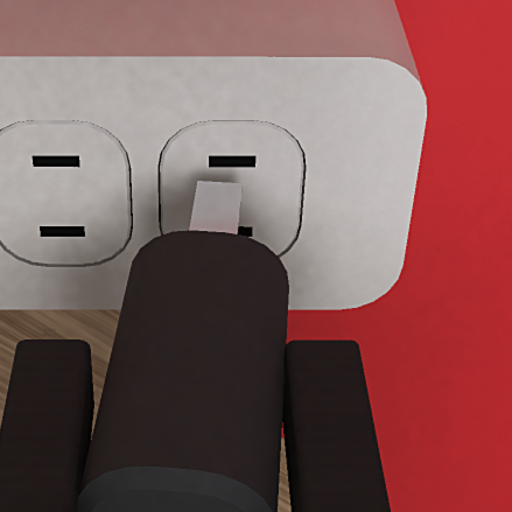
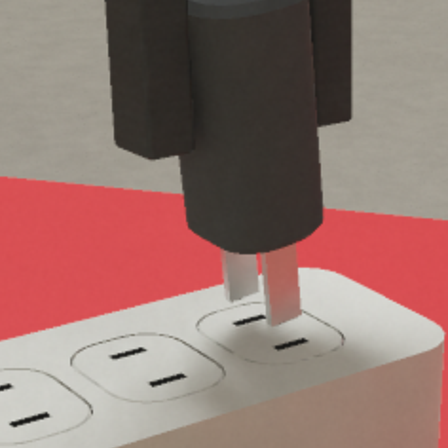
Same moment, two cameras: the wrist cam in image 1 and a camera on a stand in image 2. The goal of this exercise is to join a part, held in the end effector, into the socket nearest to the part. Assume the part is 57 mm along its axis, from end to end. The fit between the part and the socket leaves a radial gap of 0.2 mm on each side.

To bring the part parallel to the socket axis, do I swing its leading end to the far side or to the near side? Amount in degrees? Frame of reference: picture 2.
near side, 4 deg
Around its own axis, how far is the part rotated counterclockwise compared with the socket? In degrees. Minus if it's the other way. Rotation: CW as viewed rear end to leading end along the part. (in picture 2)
0
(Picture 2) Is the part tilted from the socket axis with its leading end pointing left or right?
right
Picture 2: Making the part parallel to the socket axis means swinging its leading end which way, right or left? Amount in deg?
left, 5 deg
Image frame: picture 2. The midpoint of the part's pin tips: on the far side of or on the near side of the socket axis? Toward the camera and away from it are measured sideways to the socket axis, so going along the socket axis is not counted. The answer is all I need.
near side
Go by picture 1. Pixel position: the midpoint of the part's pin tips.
[219, 221]
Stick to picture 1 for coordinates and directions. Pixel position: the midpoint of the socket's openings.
[231, 197]
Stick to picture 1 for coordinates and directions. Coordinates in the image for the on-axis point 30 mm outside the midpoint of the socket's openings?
[238, 337]
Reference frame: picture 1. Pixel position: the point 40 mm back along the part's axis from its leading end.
[190, 429]
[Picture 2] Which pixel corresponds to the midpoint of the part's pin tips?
[263, 309]
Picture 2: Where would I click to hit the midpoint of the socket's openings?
[270, 332]
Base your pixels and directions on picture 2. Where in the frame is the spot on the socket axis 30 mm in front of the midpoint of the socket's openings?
[270, 169]
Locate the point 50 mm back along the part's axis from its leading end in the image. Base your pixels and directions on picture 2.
[236, 28]
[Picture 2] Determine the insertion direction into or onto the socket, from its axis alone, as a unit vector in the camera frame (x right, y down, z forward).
[-0.02, 0.89, 0.45]
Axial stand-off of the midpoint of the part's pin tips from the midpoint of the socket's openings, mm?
5 mm
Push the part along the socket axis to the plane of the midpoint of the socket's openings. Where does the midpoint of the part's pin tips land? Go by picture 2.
[263, 335]
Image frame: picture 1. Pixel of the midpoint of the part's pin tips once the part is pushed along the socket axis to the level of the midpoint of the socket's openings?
[218, 200]
